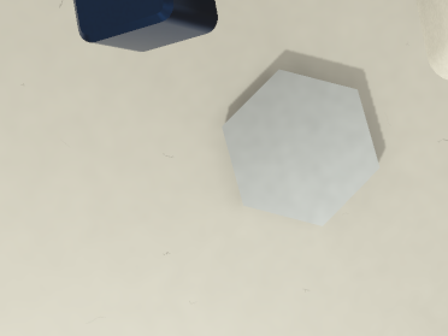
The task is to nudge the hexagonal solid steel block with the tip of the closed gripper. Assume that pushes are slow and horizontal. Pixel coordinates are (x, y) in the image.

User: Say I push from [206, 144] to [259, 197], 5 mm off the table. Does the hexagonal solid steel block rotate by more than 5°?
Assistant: Yes.
